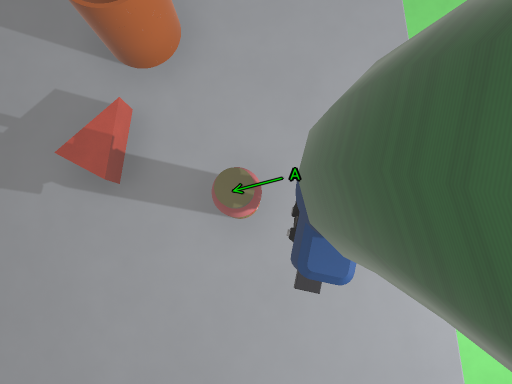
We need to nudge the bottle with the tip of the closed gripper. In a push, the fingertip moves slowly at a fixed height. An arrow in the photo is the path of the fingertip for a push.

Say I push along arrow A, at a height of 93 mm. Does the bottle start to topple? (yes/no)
yes
